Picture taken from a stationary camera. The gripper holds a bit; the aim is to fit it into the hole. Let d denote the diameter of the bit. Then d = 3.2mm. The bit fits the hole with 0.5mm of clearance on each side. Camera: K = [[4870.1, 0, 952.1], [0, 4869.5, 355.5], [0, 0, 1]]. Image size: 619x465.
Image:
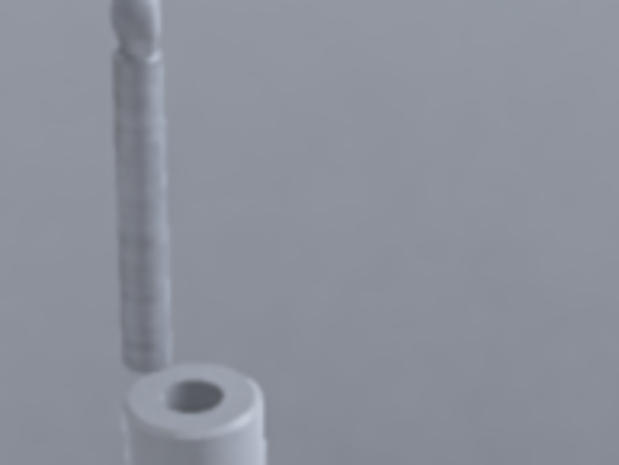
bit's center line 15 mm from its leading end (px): [140, 158]
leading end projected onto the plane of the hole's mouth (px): [148, 396]
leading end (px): [147, 364]
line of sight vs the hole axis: 58 deg
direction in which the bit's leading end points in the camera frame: [-0.05, 0.89, 0.45]
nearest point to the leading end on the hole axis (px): [190, 364]
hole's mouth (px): [192, 396]
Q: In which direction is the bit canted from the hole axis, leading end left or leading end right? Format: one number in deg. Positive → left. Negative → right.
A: 1
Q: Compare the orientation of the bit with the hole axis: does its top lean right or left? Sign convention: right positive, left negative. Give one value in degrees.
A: 1
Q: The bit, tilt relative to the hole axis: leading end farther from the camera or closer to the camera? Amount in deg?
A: 5 deg closer
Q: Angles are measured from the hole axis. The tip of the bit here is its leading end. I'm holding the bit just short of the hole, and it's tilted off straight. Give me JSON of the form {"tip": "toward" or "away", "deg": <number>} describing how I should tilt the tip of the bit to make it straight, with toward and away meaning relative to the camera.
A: {"tip": "away", "deg": 5}
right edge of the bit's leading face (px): [171, 363]
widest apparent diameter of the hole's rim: 63 px
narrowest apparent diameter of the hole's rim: 33 px
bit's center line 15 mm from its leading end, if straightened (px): [136, 167]
